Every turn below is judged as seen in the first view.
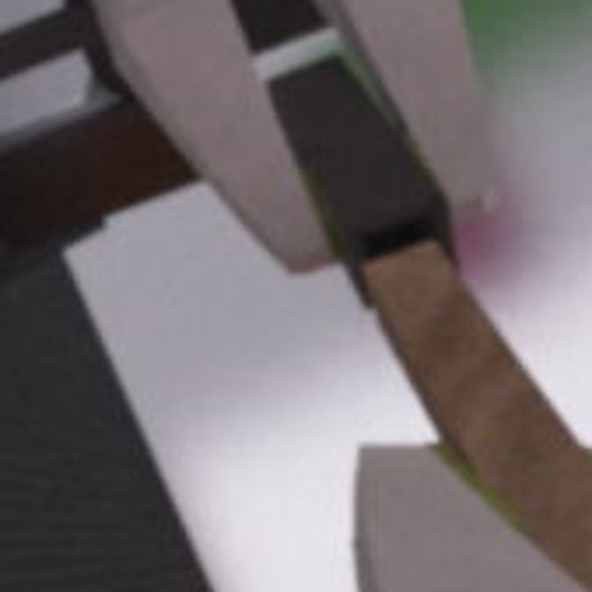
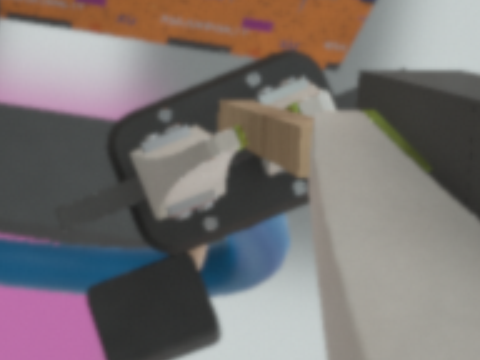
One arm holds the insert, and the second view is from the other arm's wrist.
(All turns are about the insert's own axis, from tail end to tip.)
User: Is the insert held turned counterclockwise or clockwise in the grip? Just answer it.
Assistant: counterclockwise

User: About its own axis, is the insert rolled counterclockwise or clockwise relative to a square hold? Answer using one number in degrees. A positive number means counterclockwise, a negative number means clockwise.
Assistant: 23
